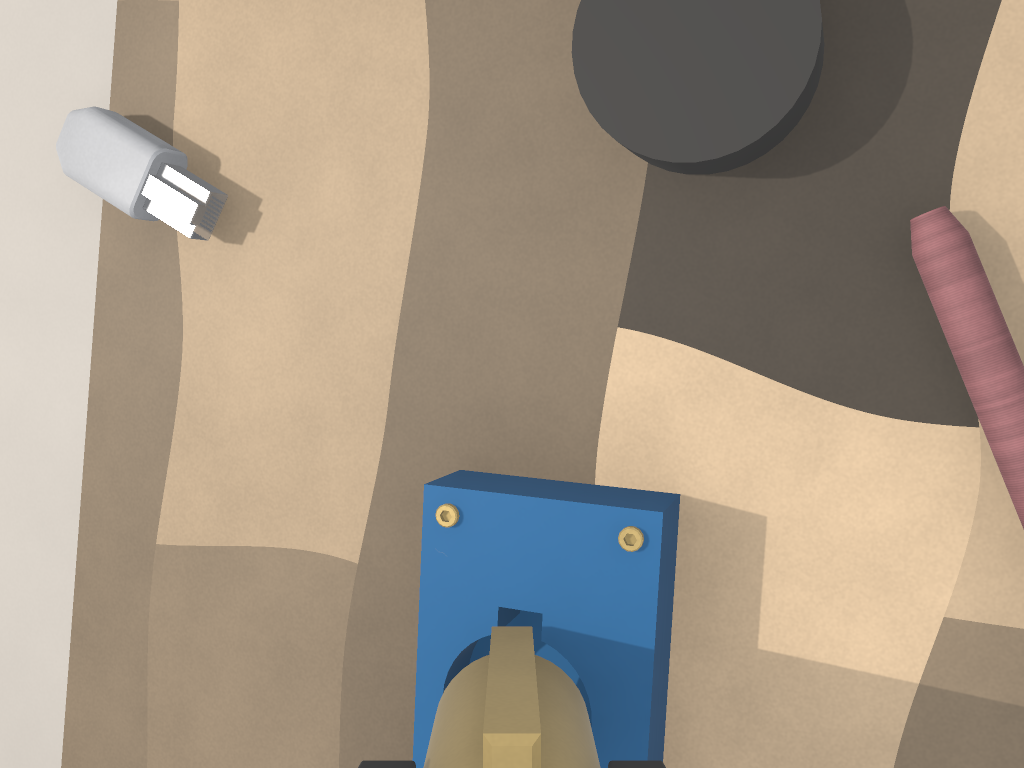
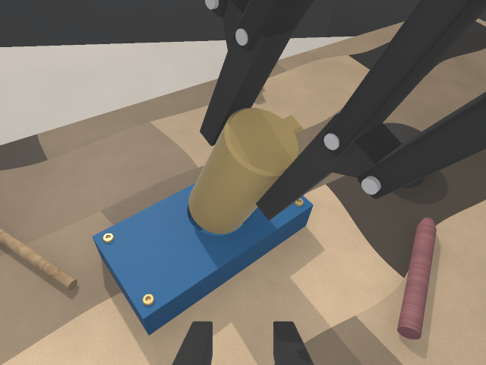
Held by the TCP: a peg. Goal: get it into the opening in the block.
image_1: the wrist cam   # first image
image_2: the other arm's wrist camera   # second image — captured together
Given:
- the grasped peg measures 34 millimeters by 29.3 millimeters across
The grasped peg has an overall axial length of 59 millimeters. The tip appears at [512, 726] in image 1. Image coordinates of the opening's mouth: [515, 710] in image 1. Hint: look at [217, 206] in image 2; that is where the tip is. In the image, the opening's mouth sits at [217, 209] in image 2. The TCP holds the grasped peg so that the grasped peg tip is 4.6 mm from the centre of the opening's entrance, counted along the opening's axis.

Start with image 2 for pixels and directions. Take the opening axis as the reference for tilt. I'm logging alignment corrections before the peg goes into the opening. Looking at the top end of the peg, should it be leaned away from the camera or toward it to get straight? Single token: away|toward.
away
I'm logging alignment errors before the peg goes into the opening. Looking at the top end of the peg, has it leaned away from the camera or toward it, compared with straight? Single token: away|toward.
toward
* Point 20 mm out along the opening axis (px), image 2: [219, 183]
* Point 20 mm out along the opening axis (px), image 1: [478, 753]
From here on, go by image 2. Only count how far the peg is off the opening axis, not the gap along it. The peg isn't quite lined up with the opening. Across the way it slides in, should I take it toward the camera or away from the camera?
away
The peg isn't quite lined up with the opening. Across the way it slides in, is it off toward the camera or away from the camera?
toward
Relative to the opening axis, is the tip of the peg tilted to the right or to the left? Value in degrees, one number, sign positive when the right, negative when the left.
-16
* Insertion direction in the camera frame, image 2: [-0.08, 0.66, 0.75]
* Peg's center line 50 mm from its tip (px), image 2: [255, 152]
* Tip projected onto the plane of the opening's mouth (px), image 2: [217, 212]
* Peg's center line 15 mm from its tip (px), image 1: [512, 756]
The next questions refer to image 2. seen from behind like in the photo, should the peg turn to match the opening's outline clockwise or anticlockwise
clockwise
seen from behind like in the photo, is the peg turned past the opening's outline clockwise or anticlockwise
anticlockwise
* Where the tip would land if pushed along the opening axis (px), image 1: [519, 717]
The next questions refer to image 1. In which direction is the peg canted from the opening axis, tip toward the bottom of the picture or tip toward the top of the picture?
Down
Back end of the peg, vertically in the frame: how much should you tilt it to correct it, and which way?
4°, down
